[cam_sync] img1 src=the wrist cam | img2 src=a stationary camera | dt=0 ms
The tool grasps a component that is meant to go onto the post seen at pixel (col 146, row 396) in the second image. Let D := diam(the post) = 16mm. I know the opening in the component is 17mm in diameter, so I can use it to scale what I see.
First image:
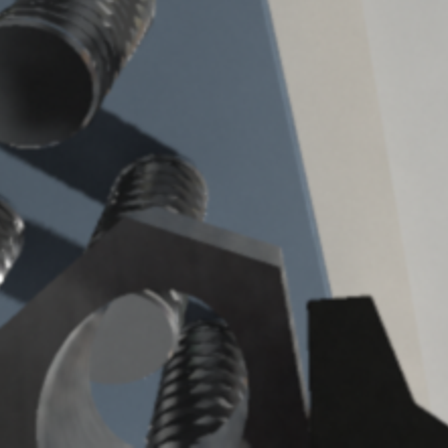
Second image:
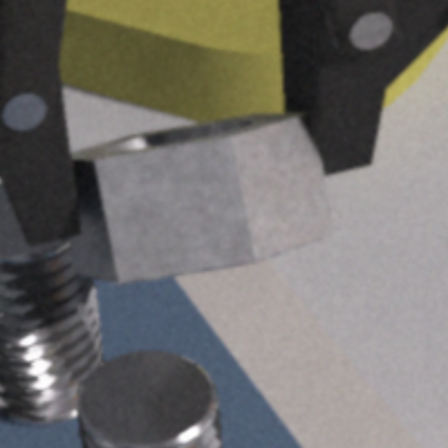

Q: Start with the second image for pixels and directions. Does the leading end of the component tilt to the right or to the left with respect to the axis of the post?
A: right

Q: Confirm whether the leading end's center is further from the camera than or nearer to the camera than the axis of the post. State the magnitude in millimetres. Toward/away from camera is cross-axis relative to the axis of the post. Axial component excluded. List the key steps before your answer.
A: The second image: leading end at (203, 255), post at (146, 396)
The first image: leading end at (173, 354), post at (113, 339)
Let g be the gap along the axis, d the offset away from the second image's camera, and s the offset to the right in the second image
s ≈ 7.8 mm
In the second image it looks 14.7 mm out along the axis: 0.71 g + 0.7 d - 0.02 s = 14.7
In the first image it looks 0.3 mm out along the axis: 0.75 g - 0.65 d - 0.09 s = 0.3
Solving: g = 10.5 mm, d = 10.6 mm
Answer: further, 10.6 mm

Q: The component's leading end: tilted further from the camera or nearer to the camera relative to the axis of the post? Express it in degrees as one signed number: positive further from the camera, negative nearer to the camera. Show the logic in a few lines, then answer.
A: If it were straight, the component would be seen about 49° from end-on
It's seen about 82° from end-on
Its tail end leans 82 - 49 = 33° further from the camera, so its leading end points nearer to the camera
Answer: -33

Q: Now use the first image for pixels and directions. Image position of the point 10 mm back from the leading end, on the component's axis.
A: (153, 388)

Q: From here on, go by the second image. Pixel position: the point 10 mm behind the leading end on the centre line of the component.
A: (186, 167)

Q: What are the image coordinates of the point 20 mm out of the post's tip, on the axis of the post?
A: (130, 259)

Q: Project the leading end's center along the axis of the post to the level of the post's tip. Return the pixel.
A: (209, 325)

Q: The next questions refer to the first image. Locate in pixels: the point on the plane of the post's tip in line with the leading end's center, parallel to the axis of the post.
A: (190, 276)

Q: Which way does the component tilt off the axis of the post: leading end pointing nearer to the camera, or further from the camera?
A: further

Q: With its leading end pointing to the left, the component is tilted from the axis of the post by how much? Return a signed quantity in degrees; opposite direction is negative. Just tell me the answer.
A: -8

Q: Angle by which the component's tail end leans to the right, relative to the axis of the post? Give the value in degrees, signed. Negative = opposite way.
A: -8

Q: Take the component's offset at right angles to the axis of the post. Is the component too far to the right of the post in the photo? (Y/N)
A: Y
